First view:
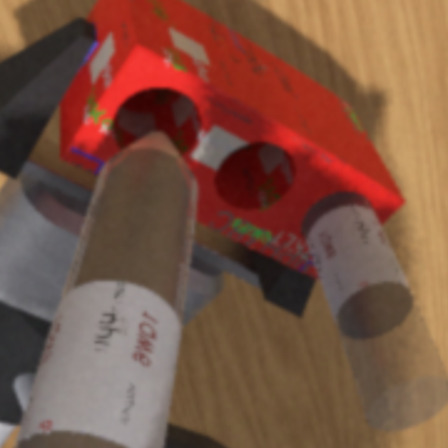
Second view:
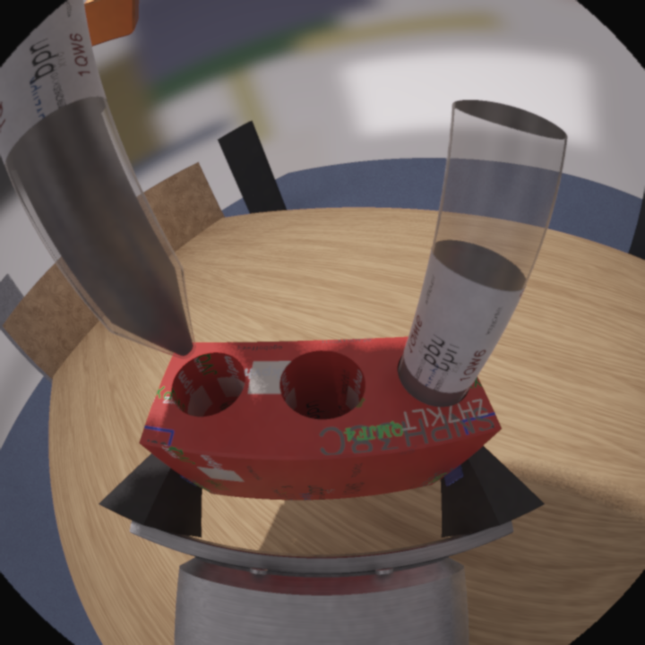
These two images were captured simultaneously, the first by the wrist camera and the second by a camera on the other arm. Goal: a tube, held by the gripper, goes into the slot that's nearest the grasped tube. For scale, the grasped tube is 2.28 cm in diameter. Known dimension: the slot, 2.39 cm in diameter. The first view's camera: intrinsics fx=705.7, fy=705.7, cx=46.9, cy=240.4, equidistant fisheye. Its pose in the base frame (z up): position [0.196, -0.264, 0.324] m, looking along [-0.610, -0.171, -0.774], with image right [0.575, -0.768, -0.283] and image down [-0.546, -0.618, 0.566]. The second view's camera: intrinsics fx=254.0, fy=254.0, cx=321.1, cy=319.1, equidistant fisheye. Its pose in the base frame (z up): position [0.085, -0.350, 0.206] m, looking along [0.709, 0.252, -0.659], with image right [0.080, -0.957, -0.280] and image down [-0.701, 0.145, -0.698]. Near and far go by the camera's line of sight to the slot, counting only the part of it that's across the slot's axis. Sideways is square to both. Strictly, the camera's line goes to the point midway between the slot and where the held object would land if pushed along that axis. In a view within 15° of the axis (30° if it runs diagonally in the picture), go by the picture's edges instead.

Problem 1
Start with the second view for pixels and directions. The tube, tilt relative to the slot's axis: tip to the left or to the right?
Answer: right
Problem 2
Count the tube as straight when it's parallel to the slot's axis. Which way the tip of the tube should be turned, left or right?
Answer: It should be turned to the left.
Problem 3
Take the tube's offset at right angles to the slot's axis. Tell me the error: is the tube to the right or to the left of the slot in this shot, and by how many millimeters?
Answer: To the left, 0.9 millimeters
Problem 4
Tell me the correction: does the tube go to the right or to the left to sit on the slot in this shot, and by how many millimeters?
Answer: To the right, 0.9 millimeters
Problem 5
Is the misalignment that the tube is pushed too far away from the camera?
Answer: Yes
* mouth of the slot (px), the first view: [157, 126]
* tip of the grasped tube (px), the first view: [157, 141]
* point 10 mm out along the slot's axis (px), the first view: [161, 147]
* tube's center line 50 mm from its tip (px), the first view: [128, 280]
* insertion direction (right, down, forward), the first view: [0.01, -0.66, 0.75]
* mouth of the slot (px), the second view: [206, 381]
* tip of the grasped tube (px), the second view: [187, 350]
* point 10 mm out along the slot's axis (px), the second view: [195, 359]
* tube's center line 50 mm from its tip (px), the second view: [75, 182]
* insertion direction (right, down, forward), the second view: [0.00, 0.77, 0.64]
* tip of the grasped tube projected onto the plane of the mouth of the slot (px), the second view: [200, 376]
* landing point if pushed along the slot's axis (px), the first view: [152, 117]
